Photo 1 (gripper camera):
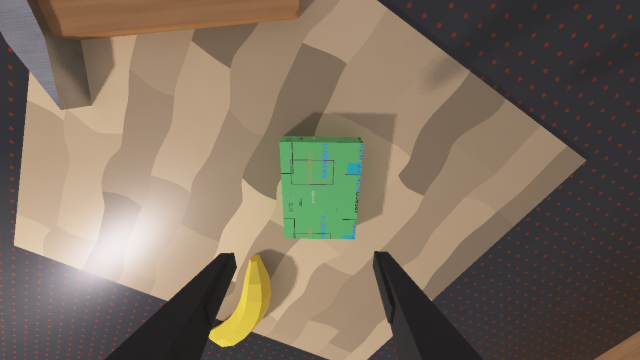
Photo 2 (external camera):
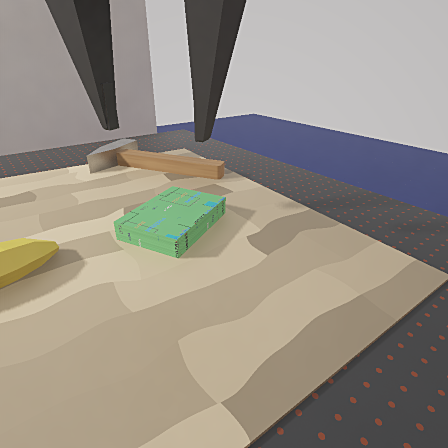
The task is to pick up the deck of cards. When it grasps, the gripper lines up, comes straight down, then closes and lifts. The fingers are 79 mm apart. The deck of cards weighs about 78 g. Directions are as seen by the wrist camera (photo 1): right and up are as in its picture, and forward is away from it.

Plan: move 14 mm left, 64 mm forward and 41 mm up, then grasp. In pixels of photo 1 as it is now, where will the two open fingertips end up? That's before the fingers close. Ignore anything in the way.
(246, 186) and (340, 185)

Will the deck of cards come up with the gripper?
No.

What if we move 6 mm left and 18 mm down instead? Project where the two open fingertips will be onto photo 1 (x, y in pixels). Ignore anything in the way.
(226, 290) and (363, 289)

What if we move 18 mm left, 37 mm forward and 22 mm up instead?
(228, 213) and (336, 212)

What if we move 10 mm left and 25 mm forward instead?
(234, 247) and (350, 246)

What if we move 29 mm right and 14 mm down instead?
(285, 283) and (423, 282)

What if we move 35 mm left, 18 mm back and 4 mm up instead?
(152, 262) and (310, 261)

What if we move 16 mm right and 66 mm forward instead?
(281, 234) and (374, 233)

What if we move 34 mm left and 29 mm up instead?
(176, 210) and (313, 208)

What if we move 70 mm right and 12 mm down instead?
(357, 281) and (495, 280)
